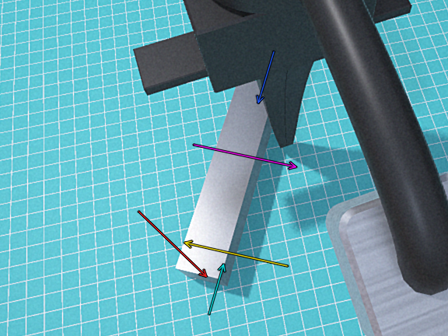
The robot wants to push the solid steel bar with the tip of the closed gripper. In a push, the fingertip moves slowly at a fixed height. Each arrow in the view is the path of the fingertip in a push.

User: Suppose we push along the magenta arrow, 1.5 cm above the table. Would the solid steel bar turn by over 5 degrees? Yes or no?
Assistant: Yes
